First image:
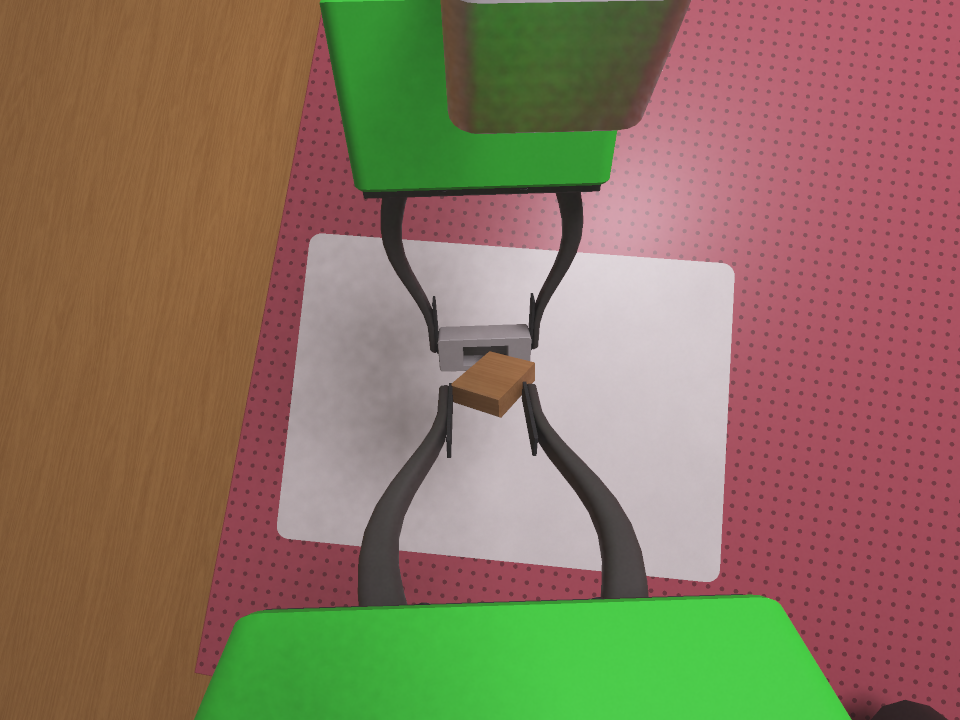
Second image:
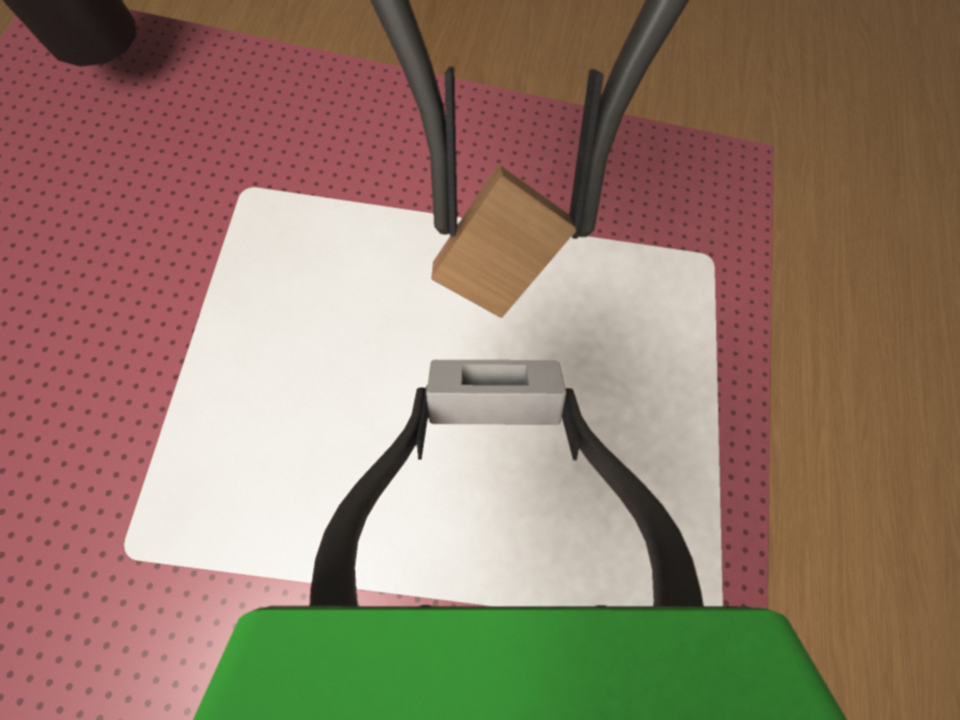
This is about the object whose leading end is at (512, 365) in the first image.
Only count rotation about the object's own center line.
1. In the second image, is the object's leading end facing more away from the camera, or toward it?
away
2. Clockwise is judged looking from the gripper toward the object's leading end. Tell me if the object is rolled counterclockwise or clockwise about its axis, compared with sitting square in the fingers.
counterclockwise
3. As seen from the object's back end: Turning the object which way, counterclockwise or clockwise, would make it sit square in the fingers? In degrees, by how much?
4 degrees clockwise
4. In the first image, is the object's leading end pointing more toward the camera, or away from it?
away
